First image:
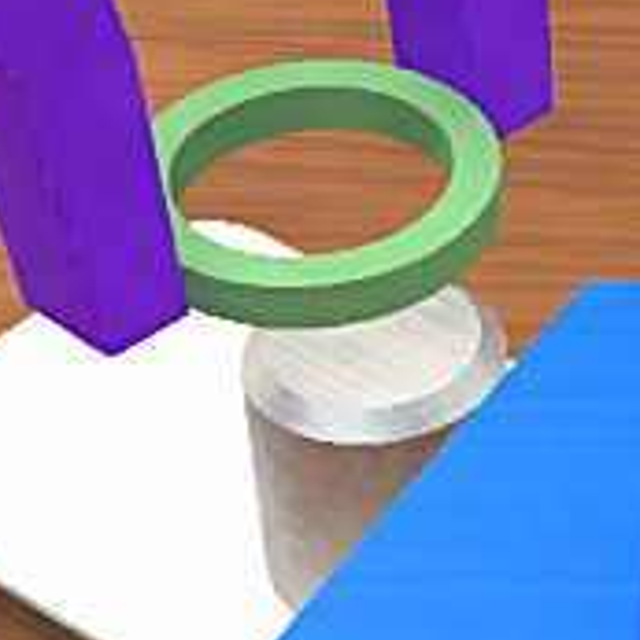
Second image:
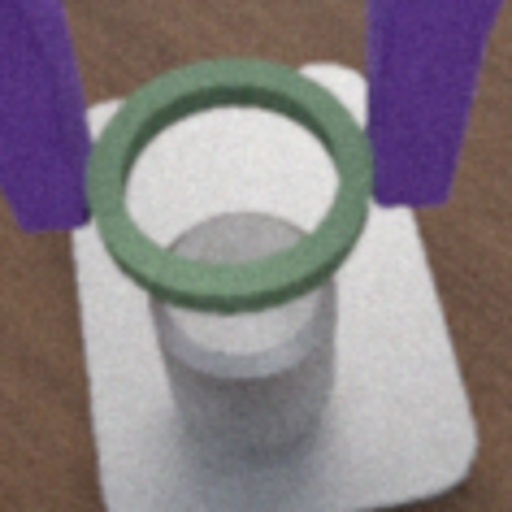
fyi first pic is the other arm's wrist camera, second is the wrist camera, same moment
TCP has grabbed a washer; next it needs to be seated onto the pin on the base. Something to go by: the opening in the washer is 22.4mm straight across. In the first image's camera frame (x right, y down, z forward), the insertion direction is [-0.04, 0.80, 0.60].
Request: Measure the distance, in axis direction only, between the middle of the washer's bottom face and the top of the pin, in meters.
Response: 0.0100
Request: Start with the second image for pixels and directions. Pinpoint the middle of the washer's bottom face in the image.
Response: (231, 192)
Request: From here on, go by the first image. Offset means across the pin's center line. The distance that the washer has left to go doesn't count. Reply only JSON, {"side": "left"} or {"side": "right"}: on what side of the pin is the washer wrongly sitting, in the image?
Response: {"side": "left"}
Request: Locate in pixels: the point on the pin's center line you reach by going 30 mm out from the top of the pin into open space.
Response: (343, 34)
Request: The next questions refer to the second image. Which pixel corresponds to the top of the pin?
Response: (241, 282)
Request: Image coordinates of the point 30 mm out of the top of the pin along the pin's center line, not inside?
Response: (223, 119)
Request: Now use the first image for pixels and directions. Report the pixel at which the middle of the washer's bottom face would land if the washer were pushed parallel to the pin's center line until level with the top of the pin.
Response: (326, 308)
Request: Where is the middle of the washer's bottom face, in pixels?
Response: (316, 212)
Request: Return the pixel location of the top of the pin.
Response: (372, 336)
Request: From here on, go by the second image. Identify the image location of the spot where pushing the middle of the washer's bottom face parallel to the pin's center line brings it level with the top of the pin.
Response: (237, 241)
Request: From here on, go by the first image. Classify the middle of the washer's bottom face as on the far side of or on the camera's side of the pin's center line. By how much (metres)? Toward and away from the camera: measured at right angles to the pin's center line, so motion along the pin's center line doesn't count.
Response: 0.0042 m to the far side
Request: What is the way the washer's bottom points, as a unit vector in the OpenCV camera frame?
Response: [-0.04, 0.80, 0.60]
